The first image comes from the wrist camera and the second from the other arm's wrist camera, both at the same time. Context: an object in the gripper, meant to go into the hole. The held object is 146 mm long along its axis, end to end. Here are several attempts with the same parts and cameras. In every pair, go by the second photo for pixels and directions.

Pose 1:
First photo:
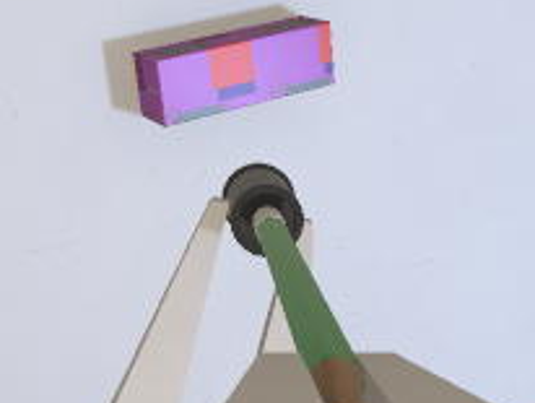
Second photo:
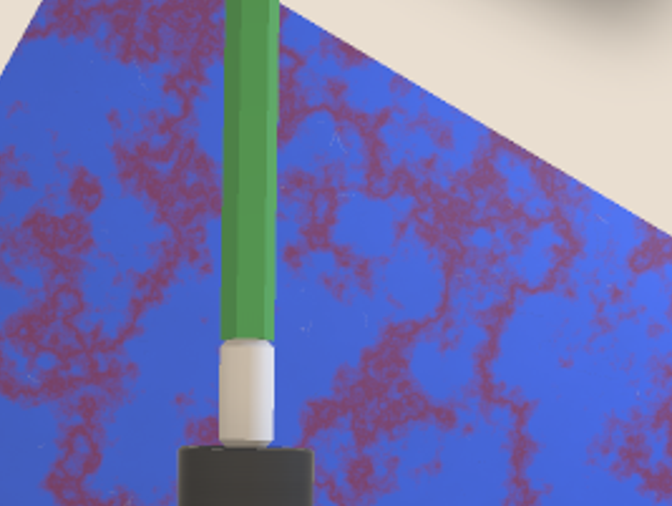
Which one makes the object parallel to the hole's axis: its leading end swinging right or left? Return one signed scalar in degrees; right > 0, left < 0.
0
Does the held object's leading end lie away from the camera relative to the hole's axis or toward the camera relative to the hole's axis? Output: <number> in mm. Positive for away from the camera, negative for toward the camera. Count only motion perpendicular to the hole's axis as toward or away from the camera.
0.0
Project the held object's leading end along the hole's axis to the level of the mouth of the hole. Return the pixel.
(245, 447)
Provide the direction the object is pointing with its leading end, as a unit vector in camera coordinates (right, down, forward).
[-0.02, 1.00, -0.03]

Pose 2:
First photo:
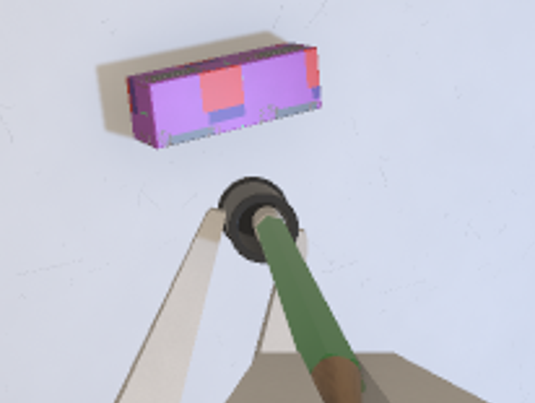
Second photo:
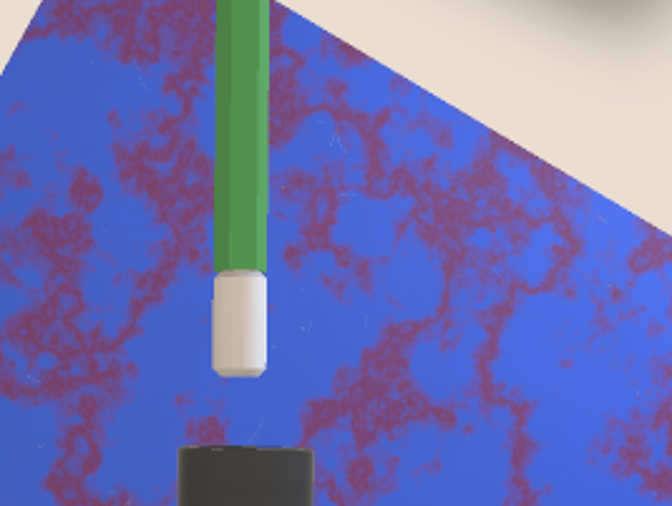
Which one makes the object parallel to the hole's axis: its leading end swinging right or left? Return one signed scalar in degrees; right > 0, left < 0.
0
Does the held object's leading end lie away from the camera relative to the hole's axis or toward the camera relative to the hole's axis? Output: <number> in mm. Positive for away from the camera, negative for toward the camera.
3.0
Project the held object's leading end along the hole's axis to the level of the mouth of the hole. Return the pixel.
(238, 446)
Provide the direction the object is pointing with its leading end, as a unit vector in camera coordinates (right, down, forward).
[-0.01, 1.00, 0.01]

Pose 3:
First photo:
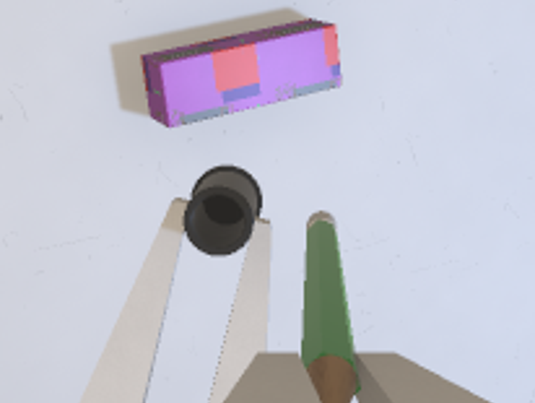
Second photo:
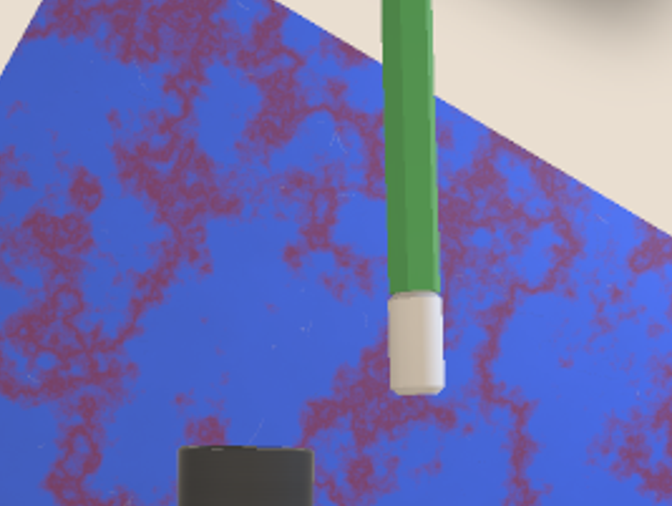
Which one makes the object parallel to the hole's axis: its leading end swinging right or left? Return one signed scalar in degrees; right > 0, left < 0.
-2
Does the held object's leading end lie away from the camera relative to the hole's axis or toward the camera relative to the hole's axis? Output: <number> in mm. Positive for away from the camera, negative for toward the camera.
11.9
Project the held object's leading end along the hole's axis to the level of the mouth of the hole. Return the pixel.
(416, 449)
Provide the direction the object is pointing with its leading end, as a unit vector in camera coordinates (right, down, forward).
[0.02, 1.00, -0.03]

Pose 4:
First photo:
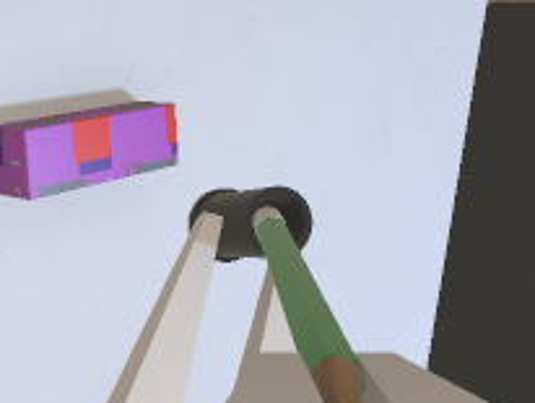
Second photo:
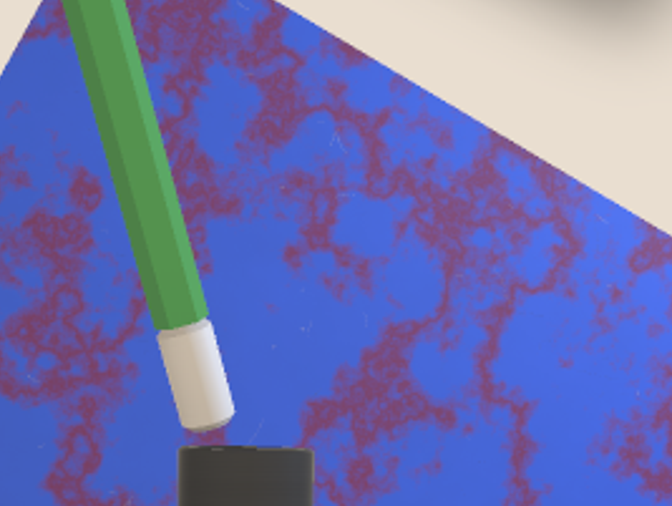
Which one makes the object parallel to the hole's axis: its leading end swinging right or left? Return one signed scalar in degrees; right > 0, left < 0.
-15
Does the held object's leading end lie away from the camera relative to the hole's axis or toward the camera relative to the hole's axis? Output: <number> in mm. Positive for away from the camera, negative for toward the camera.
-1.4
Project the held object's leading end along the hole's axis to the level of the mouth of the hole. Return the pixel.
(209, 447)
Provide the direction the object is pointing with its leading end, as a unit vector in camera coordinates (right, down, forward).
[0.28, 0.94, 0.22]

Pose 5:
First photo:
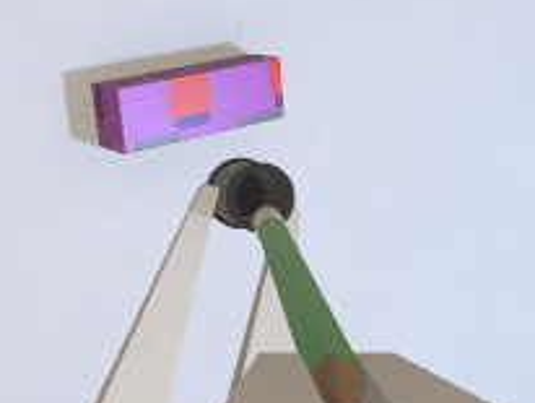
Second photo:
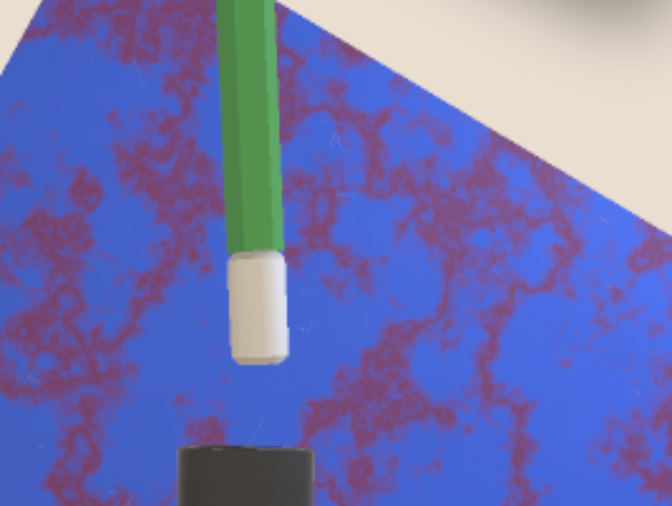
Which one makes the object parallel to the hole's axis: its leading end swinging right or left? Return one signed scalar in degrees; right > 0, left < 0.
-3
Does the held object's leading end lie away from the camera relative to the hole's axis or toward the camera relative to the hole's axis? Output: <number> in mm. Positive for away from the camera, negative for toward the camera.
-5.2
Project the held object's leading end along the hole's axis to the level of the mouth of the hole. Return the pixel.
(258, 449)
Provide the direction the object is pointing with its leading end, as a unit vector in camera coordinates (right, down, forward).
[0.05, 0.99, 0.09]
